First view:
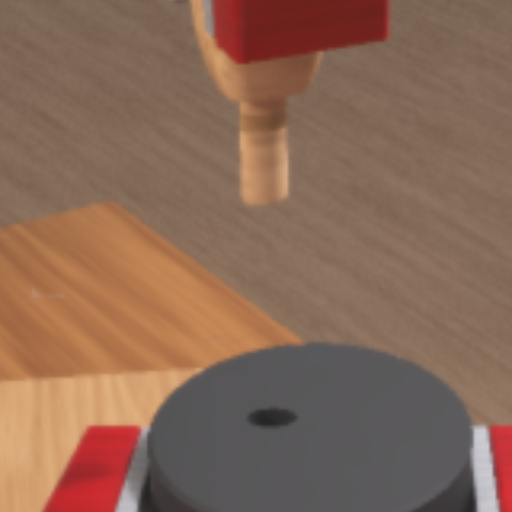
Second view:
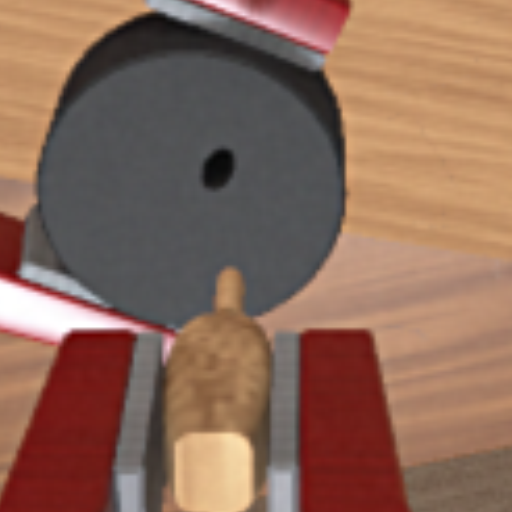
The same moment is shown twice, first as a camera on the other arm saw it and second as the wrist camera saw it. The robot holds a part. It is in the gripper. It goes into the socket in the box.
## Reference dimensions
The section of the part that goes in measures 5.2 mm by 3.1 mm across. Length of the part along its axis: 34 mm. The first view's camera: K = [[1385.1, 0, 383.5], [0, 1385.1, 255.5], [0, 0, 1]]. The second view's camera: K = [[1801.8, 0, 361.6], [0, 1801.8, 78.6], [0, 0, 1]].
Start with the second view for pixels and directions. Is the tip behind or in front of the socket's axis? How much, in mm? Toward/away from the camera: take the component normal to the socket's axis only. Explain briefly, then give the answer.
The second view: tip at [230, 287], socket at [218, 169]
The first view: tip at [265, 198], socket at [271, 417]
Let g be the gap along the axis, d the offset away from the second view's camera, and s the offset to the right in the second view
s ≈ 2.8 mm
In the second view it looks 12.4 mm out along the axis: 0.43 g + 0.9 d - 0.01 s = 12.4
In the first view it looks 24.0 mm out along the axis: 0.82 g + 0.13 d + 0.55 s = 24.0
Solving: g = 27.3 mm, d = 0.8 mm
Final answer: Behind, 0.8 mm
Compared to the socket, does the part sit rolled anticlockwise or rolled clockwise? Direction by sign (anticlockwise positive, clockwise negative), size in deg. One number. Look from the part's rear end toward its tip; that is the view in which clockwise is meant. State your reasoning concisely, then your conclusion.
Across its tip, its midline runs from [216, 287] to [244, 287]
Matched to the socket, that would run from [217, 282] to [243, 292]
So it's rolled about 23° anticlockwise
Final answer: 23
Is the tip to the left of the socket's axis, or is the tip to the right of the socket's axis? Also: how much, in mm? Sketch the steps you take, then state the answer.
Tip at [230, 287], socket at [218, 169]
Gap along the axis ≈ 27.1 mm
Pushed straight in, it lands at [240, 178]
Its miss has a component of 23.4 px to the right
Scale that way ≈ 8.28 px/mm
Offset = 23.4 / 8.28 = 2.8 mm
Final answer: Right, 2.8 mm
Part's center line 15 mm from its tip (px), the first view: [262, 69]
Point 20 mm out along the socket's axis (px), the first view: [265, 267]
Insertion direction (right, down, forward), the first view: [0.00, 0.88, 0.47]
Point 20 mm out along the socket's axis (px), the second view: [208, 246]
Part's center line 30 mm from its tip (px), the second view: [215, 450]
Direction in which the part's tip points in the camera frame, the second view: [-0.02, -0.39, 0.92]
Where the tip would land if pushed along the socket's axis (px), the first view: [273, 403]
